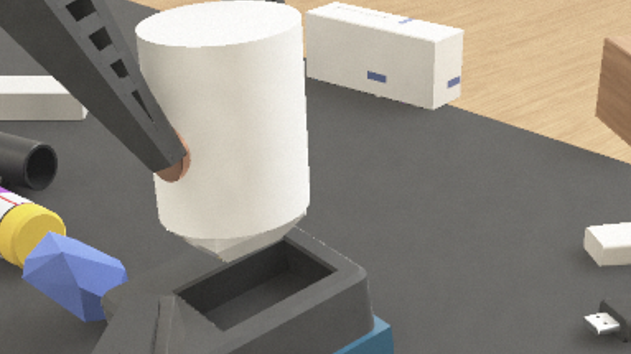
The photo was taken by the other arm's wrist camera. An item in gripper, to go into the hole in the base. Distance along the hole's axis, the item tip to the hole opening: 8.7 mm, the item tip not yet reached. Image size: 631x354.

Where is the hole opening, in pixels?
x=254, y=280

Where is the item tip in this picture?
x=238, y=243

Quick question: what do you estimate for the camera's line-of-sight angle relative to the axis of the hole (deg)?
57

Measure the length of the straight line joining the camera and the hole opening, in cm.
27.2 cm

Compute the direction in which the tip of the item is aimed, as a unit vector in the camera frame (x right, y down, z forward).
[0.01, 0.85, 0.53]

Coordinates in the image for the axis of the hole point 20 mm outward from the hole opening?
x=238, y=209

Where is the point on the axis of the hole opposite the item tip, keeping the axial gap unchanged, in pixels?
x=247, y=250

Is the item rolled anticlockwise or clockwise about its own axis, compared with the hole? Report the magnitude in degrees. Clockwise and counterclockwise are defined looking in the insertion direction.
9° anticlockwise

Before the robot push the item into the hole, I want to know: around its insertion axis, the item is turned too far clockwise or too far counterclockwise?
Too far counterclockwise

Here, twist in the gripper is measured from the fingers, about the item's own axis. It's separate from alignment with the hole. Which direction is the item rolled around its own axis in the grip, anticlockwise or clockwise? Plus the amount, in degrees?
14° clockwise

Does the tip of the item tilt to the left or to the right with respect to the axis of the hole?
Left

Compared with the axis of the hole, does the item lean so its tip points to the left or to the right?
Left

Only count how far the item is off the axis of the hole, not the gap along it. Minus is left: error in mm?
-2 mm

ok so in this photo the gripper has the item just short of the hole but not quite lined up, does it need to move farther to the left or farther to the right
farther to the right

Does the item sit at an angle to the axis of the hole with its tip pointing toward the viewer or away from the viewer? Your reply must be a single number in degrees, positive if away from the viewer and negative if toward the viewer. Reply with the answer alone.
-4

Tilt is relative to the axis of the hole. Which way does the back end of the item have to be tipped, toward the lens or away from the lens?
Toward the lens

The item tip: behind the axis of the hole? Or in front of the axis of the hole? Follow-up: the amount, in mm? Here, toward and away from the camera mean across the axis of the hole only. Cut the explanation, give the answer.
4 mm behind

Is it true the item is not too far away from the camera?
No

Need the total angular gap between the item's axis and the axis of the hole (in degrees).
9
